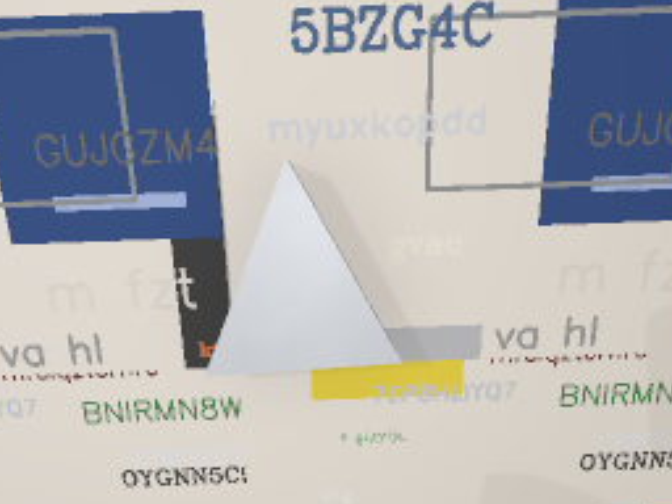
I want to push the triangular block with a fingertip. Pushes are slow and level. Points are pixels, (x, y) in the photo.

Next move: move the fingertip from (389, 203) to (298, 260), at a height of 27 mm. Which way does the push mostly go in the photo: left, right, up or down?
left

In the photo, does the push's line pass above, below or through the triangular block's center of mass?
Above it

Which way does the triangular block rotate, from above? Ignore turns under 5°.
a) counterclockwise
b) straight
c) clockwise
a
